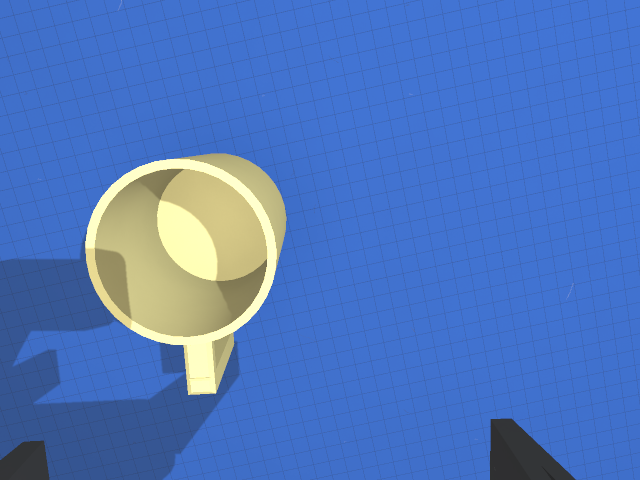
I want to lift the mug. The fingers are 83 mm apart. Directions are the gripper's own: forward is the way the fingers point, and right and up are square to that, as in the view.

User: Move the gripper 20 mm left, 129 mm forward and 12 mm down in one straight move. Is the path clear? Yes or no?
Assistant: No
